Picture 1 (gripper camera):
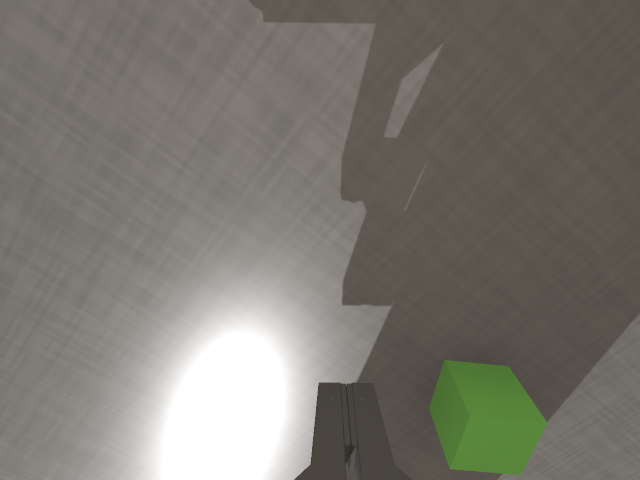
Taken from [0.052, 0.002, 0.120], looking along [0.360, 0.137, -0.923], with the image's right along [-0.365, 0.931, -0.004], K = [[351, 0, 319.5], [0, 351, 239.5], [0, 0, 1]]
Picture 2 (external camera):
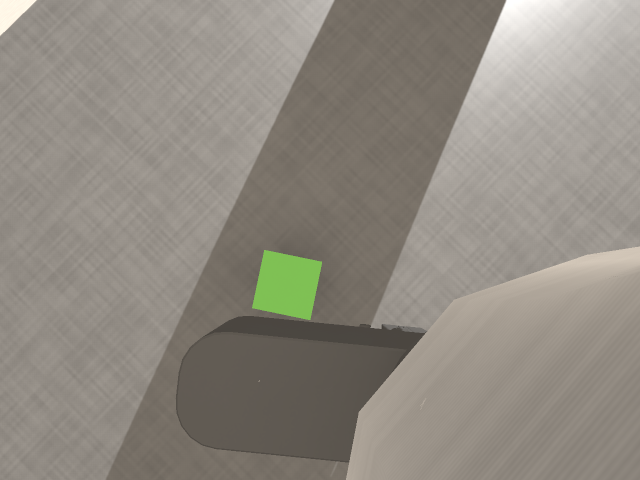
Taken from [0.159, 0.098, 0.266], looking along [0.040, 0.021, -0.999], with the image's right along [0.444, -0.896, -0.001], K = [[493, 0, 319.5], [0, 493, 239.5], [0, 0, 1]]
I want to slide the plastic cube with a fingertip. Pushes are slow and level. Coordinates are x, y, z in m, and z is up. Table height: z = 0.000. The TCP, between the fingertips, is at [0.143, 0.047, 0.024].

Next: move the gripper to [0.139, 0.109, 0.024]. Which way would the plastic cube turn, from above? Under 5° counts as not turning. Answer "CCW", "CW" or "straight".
CW

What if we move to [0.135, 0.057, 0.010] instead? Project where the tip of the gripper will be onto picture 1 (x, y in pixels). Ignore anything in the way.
[376, 360]
